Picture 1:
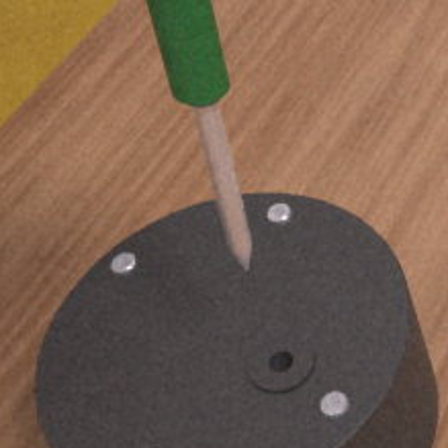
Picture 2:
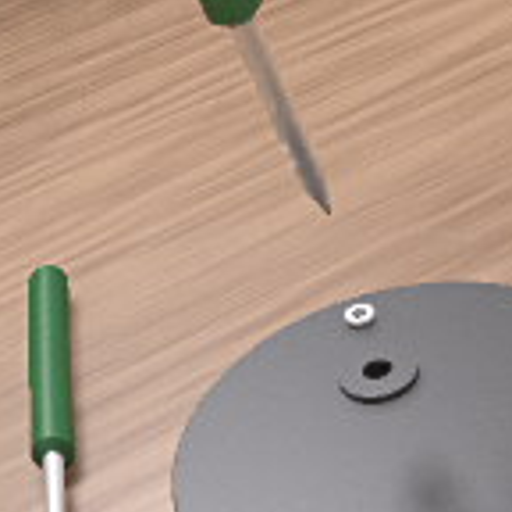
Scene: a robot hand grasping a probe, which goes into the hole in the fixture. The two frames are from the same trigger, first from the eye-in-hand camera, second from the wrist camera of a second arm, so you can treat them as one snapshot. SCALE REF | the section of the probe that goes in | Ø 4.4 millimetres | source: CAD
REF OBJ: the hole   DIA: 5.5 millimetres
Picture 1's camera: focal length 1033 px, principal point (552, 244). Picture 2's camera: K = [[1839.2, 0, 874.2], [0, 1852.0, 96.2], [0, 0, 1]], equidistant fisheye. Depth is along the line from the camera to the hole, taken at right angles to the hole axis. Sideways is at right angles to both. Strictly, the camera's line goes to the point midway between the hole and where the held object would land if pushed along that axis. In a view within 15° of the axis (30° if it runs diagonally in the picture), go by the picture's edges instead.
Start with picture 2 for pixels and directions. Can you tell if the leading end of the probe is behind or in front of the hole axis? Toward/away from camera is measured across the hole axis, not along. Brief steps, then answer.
Picture 2: leading end at (328, 213), hole at (377, 369)
Picture 1: leading end at (246, 269), hole at (281, 361)
Let g be the gap along the axis, d the offset away from picture 2's camera, and s the offset to the right in picture 2
s ≈ -1.8 mm
In picture 2 it looks 26.4 mm out along the axis: 0.78 g + 0.63 d = 26.4
In picture 1 it looks 18.8 mm out along the axis: 0.6 g - 0.77 d - 0.23 s = 18.8
Solving: g = 32.6 mm, d = 1.5 mm
So: Behind

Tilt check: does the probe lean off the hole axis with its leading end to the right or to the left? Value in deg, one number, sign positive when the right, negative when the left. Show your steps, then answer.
Leading end at (328, 213)
30 mm back along its center line: (262, 68)
If it were straight, that would be at (293, 55)
The difference has a component of 32.9 px to the left
At about 6.38 px/mm, that's 32.9 / 6.38 = 5.2 mm
Its top leans asin(5.2 / 30) = 10° that way, so its leading end points to the right
So: 10
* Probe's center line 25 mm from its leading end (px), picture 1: (221, 168)
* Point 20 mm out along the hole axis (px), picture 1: (253, 309)
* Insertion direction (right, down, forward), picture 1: [0.07, 0.62, 0.78]
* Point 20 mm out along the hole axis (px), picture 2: (355, 277)
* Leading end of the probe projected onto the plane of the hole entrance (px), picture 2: (366, 366)
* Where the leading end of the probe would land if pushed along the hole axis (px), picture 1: (291, 359)
